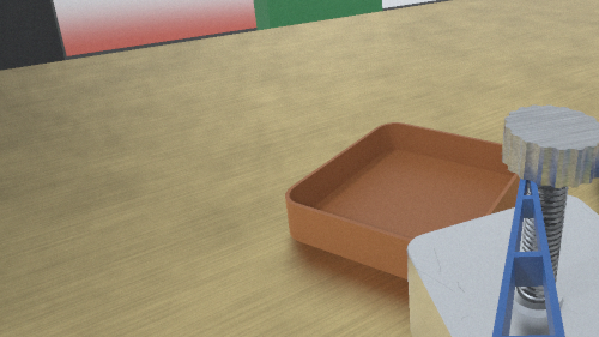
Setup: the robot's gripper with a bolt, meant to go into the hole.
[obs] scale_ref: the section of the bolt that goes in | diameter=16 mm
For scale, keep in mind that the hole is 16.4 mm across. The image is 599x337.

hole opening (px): (536, 288)
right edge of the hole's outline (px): (555, 290)
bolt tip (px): (536, 287)
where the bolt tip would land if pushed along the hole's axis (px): (535, 288)
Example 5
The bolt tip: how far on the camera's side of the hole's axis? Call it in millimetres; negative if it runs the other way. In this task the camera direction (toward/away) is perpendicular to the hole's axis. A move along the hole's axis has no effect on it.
-0.1
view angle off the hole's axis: 48 degrees
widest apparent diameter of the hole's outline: 39 px
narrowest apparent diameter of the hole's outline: 28 px
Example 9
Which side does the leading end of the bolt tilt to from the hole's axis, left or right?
left
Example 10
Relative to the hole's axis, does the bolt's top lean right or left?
right
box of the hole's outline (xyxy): [516, 274, 555, 303]
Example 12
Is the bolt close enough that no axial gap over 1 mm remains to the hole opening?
yes
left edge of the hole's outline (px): (516, 286)
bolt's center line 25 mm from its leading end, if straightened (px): (538, 236)
